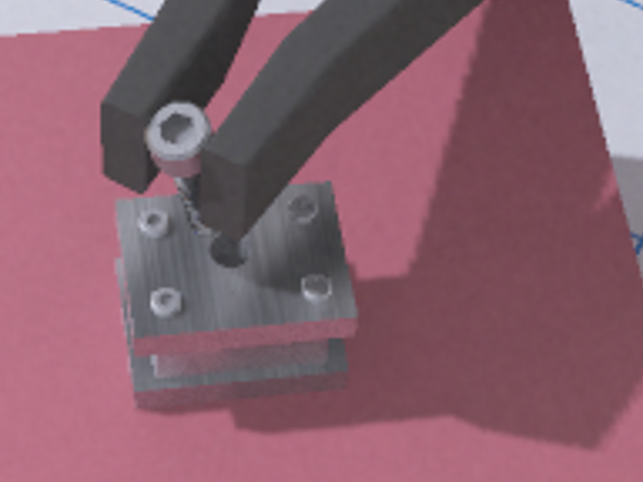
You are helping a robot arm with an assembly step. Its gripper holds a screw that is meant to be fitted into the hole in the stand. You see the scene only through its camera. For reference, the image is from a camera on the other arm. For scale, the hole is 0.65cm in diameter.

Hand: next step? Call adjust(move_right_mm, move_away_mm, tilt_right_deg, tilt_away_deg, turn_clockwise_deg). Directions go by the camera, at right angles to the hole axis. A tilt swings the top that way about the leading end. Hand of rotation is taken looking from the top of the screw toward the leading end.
adjust(3.3, 0.3, 11, 9, 0)
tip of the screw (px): (210, 221)
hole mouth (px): (230, 250)
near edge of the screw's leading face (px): (209, 238)
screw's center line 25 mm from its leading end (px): (179, 135)
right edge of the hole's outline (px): (251, 251)
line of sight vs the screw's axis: 30.0°
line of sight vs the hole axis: 36.1°
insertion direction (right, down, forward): [-0.04, 0.43, 0.90]
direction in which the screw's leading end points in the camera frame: [0.16, 0.29, 0.94]
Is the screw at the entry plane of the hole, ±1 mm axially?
no
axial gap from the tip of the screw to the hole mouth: 7.5 mm
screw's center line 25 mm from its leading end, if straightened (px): (215, 112)
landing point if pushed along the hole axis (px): (208, 250)
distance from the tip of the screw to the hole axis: 3.3 mm
